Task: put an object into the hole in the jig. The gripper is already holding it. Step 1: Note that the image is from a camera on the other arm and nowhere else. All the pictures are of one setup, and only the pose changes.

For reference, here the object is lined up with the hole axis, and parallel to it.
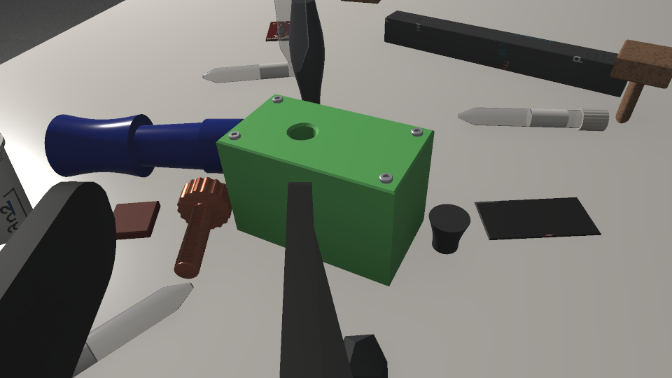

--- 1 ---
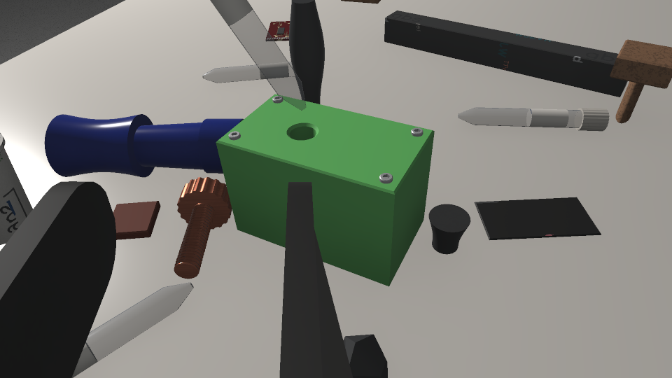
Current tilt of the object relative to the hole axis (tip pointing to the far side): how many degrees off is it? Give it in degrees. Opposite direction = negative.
-8

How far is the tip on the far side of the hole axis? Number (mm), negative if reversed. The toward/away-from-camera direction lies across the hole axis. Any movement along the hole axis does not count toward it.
1

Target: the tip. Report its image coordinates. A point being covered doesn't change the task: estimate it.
(303, 108)

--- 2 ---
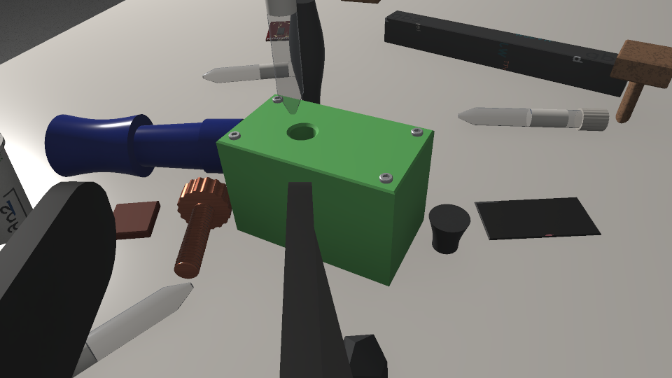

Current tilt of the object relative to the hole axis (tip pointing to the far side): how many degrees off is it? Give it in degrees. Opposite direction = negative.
0

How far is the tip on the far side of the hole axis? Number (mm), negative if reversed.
4

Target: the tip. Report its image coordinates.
(292, 112)

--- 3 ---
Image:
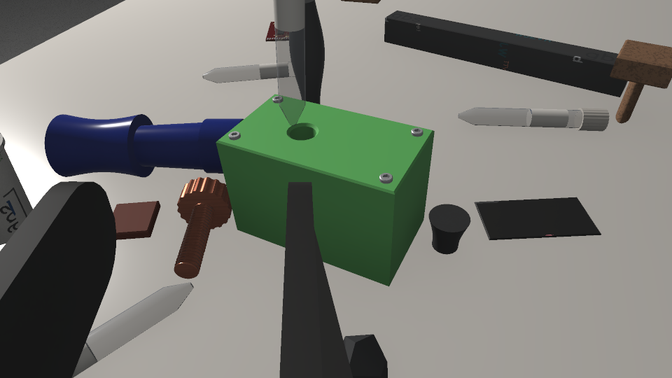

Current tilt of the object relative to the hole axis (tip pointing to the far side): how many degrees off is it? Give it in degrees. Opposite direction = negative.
2

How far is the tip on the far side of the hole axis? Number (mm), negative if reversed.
2

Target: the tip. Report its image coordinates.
(292, 124)

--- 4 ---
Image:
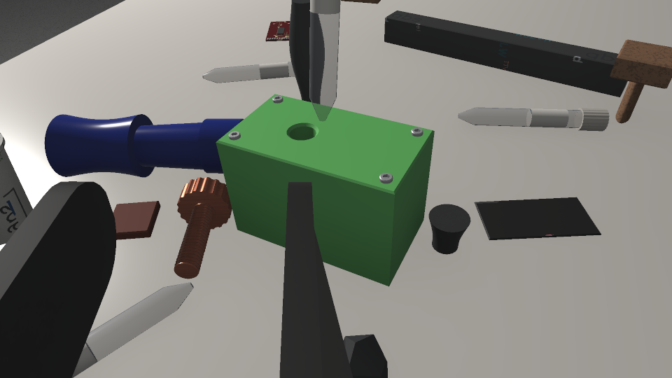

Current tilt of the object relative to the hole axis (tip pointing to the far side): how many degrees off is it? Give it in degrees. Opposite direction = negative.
-9

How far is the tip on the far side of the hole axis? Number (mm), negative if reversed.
-2

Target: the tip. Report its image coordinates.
(322, 120)

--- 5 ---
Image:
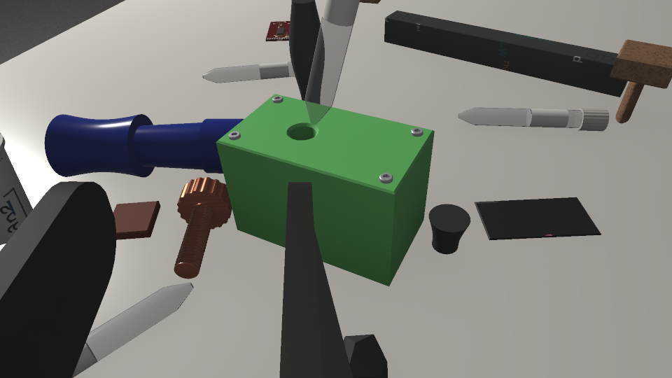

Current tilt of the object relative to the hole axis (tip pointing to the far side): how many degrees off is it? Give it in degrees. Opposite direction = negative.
3

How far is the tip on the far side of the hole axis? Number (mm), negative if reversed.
-9

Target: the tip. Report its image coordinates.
(313, 122)
